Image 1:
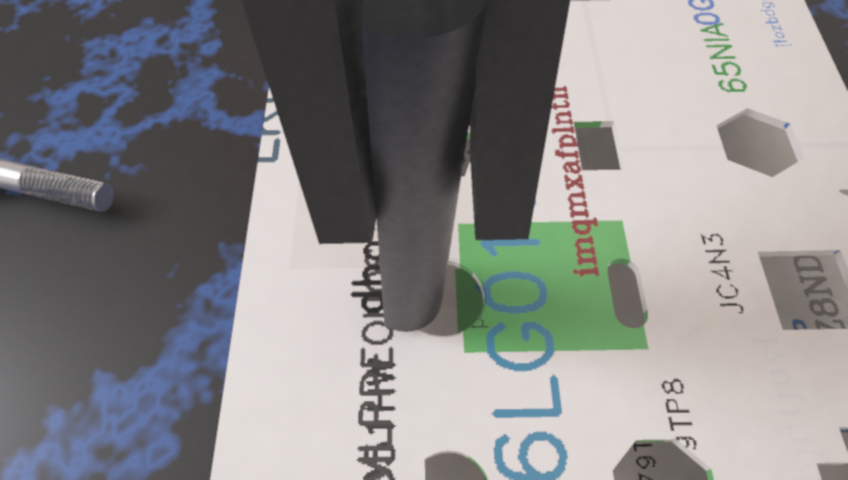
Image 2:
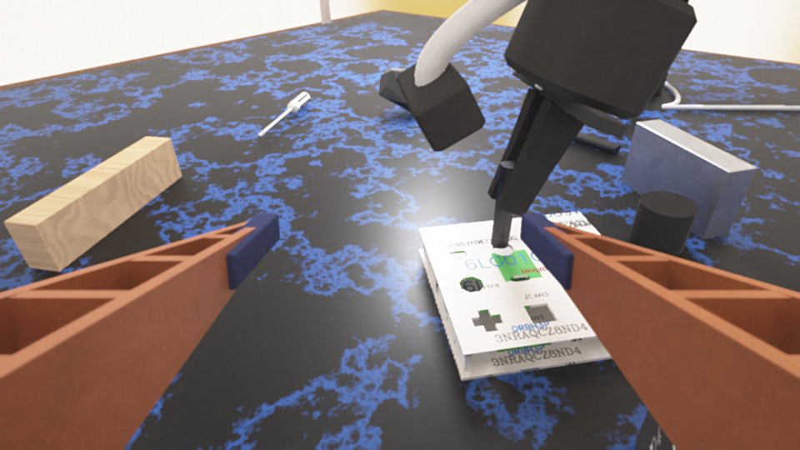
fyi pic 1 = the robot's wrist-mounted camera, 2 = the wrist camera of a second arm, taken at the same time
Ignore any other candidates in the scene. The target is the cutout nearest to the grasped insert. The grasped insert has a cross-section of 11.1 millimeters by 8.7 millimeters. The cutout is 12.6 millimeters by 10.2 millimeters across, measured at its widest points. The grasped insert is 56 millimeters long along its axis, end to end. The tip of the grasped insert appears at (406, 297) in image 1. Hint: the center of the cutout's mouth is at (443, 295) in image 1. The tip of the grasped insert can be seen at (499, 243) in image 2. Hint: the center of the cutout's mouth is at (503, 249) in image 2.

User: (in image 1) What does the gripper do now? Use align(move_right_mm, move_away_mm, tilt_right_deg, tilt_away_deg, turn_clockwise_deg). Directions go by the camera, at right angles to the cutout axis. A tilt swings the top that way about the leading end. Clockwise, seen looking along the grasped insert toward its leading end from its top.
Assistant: align(5.7, 0.2, -3, 0, -1)
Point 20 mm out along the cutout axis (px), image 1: (444, 231)
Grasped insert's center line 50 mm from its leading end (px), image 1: (409, 45)
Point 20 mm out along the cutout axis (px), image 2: (506, 221)
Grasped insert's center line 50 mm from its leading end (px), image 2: (509, 172)
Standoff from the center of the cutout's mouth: 0.4 mm
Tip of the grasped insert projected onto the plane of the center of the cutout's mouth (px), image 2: (499, 243)
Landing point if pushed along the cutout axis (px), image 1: (406, 298)

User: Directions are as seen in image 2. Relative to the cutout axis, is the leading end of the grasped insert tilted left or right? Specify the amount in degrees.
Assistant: Left, 1°
